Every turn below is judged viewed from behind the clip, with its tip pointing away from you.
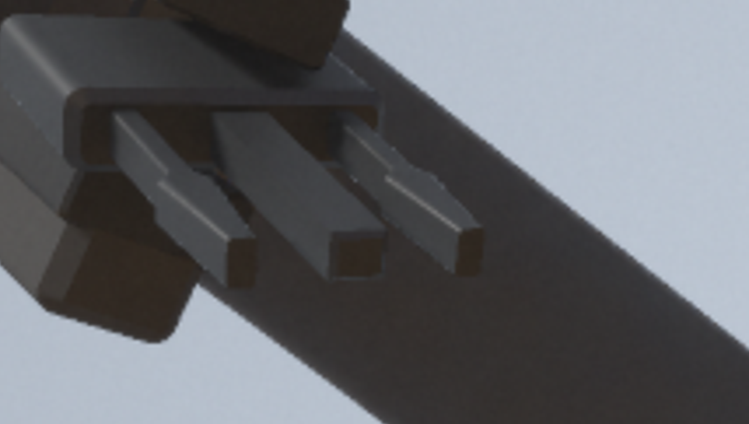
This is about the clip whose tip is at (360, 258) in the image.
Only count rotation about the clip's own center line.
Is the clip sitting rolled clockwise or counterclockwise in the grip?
clockwise
